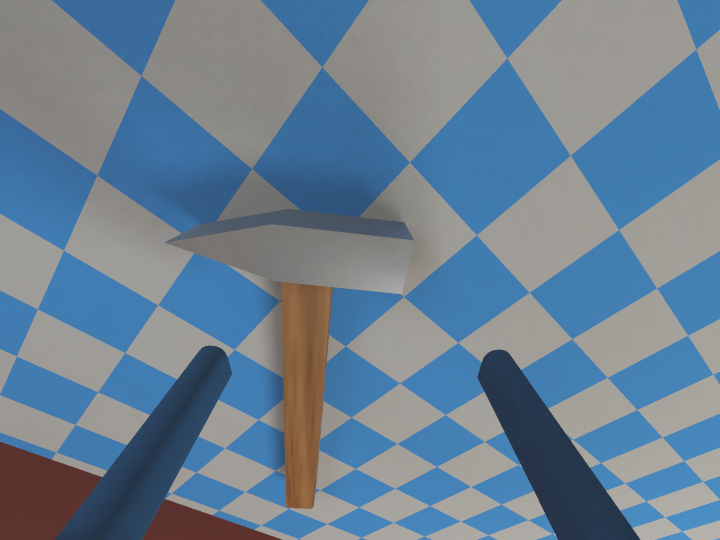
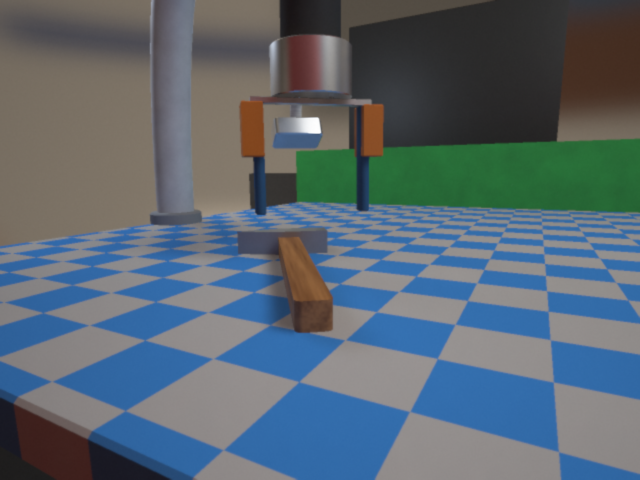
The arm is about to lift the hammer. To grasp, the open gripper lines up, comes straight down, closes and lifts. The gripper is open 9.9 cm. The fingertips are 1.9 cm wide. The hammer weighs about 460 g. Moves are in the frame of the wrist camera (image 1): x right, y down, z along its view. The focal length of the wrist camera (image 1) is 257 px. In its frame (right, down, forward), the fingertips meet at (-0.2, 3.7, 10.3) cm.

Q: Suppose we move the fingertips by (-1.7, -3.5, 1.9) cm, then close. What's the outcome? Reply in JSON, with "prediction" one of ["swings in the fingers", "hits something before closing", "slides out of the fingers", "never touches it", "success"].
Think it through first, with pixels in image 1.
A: Open fingertips: (216, 273) and (425, 277)
Their height above the table: 1.6 cm
Way in: clear.
The fingers overlap it by 1.0 cm from their tips.
Width at the pads: 7.1 cm
Once gripped, the pads press on it about 10° from head-on.
Weight: about 460 g
Center of mass: (315, 277), 0.8 cm horizontally from the middle of where it's gripped
The pads can hold that.
Answer: {"prediction": "success"}
